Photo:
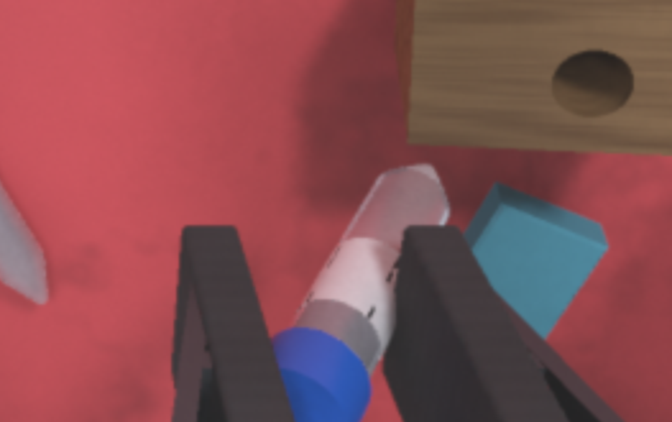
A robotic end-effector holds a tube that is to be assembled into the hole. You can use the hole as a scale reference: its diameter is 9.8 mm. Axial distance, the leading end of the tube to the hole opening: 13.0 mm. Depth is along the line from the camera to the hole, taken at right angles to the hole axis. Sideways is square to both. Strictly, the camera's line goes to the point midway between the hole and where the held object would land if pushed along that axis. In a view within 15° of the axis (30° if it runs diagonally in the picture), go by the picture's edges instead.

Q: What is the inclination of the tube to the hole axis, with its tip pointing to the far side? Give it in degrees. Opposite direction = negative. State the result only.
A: 8
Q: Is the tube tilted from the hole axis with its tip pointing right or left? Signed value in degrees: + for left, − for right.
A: -16
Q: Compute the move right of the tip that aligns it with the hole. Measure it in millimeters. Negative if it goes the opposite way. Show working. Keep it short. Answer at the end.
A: Tip at (426,172), hole at (592,84)
Gap along the axis ≈ 13.0 mm
Pushed straight in, it lands at (418,121)
Its miss has a component of 178.3 px left
Scale that way ≈ 8.08 px/mm
Offset = 178.3 / 8.08 = 22.1 mm
=> 22.1
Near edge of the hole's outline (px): (583,51)
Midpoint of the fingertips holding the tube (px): (310,299)
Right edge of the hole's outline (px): (633,75)
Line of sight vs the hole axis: 29°
